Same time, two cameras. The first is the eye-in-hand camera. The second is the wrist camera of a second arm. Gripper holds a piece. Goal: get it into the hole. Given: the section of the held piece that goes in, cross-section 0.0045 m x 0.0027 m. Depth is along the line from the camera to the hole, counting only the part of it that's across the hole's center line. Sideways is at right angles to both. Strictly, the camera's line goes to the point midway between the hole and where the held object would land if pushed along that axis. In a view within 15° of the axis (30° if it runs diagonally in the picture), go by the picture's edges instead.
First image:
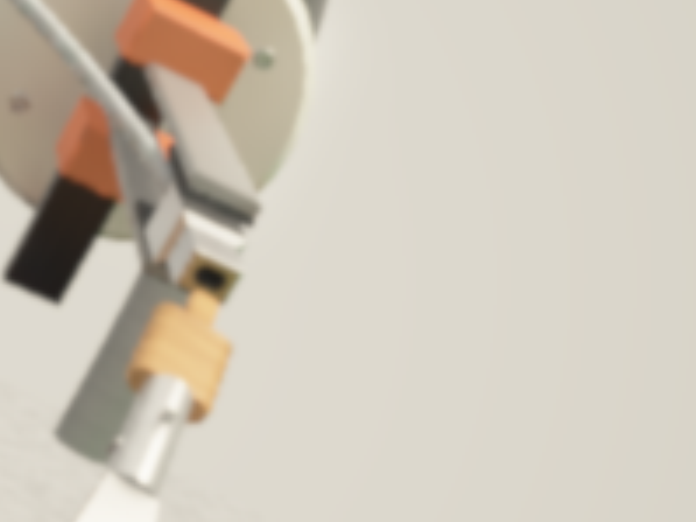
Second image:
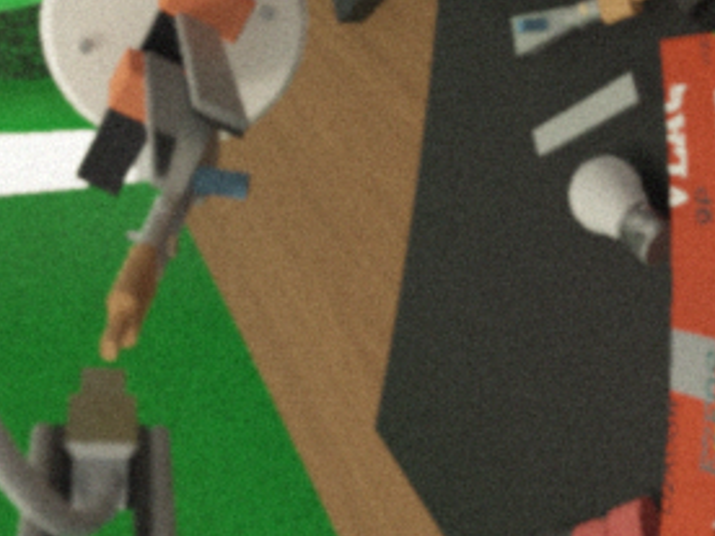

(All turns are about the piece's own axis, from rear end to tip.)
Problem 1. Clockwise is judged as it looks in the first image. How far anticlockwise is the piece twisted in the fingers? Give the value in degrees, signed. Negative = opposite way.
-25

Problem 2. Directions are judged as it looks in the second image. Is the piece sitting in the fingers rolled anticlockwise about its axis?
yes

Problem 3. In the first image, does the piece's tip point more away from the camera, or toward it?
away
